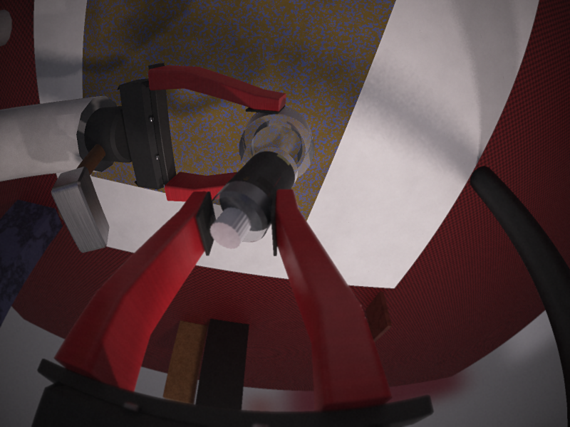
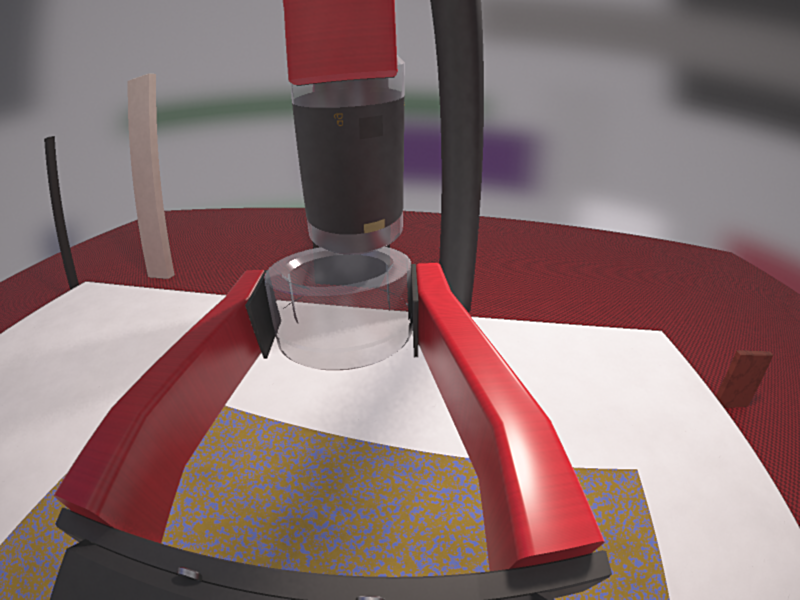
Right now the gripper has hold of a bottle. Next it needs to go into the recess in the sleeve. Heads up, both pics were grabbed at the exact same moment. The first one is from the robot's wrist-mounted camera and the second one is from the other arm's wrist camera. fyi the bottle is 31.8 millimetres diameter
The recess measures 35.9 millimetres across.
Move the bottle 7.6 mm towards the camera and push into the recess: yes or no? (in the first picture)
No. Swing the bottle's tail end 17° right and 3° towards the camera, pivoting on its leading end. Then make that move, and push it straight in.
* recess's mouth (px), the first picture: (276, 150)
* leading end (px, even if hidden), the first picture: (275, 168)
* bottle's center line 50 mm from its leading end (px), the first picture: (242, 211)
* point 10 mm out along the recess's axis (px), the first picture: (275, 156)
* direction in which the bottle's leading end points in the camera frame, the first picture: [0.31, -0.58, 0.76]
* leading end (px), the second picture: (355, 231)
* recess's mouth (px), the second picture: (337, 264)
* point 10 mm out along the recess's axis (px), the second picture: (334, 237)
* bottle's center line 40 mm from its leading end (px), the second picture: (349, 116)
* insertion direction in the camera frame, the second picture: [0.03, 0.91, 0.42]
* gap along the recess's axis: 11.8 mm
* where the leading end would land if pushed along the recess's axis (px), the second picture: (358, 264)
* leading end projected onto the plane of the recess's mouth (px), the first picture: (275, 160)
